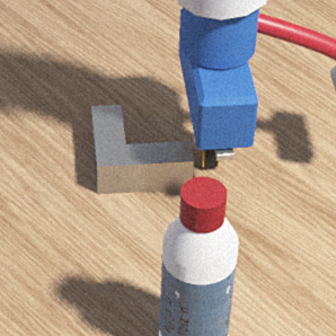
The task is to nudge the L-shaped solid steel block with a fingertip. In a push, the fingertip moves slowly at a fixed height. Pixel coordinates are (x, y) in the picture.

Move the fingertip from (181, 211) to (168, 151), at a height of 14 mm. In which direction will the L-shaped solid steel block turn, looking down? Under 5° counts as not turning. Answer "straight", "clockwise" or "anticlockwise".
anticlockwise

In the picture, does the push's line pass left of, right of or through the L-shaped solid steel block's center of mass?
Right of it

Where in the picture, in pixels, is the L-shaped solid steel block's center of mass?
(129, 156)
